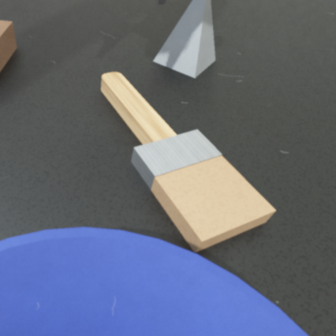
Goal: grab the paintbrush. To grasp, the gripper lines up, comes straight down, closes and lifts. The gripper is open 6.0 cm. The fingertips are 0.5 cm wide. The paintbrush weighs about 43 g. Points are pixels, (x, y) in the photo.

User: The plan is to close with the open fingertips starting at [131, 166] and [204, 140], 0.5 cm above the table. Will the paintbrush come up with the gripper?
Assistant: Yes
